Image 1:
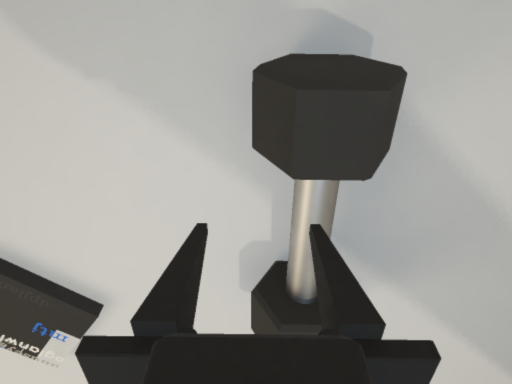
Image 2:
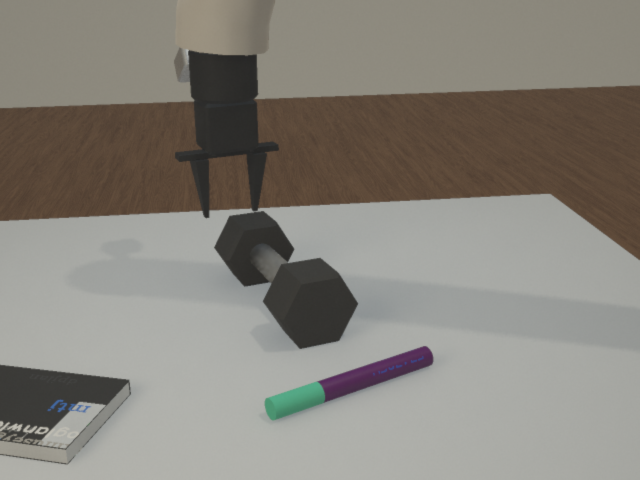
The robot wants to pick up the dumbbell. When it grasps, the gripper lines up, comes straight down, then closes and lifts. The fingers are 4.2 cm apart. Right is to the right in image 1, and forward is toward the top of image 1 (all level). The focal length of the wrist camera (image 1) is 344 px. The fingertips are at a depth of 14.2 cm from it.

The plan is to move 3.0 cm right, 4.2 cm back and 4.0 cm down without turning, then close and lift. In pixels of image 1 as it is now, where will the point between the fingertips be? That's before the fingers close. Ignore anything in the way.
(311, 243)

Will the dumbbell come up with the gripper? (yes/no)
no
